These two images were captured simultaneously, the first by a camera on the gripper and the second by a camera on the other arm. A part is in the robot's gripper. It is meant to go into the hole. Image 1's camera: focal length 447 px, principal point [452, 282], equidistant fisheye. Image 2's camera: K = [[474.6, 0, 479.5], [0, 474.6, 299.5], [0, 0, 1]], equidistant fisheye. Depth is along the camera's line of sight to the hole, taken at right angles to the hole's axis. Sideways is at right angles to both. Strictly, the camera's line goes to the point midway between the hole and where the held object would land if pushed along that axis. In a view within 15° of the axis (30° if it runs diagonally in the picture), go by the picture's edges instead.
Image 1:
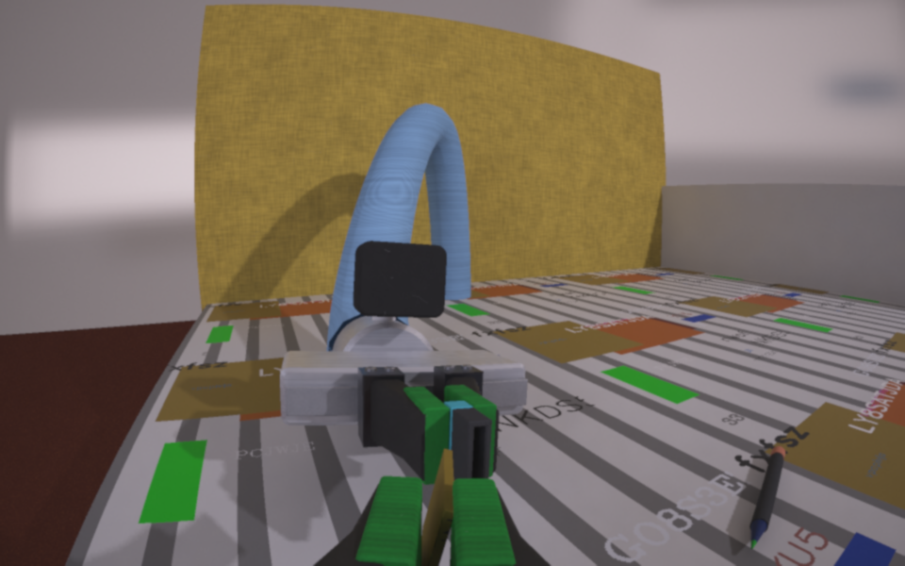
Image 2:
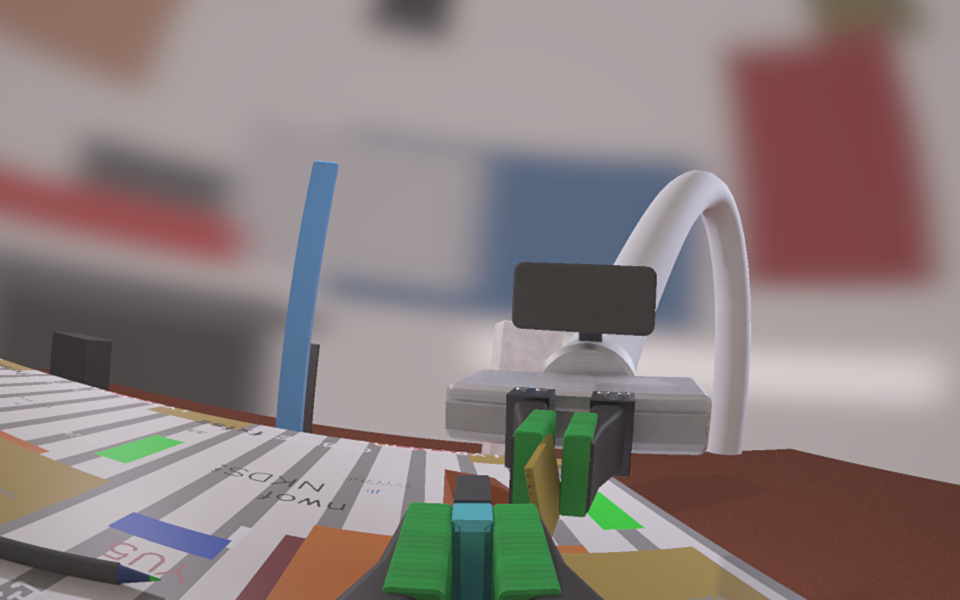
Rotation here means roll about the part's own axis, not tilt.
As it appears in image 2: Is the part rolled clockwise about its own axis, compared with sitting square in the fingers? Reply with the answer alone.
No

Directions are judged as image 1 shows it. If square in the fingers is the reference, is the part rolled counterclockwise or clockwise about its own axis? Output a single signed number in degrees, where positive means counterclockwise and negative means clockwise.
-12

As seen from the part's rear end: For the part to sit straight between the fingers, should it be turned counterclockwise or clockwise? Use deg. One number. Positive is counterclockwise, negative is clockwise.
12

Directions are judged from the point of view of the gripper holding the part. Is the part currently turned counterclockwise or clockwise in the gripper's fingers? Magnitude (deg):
Clockwise, 12°
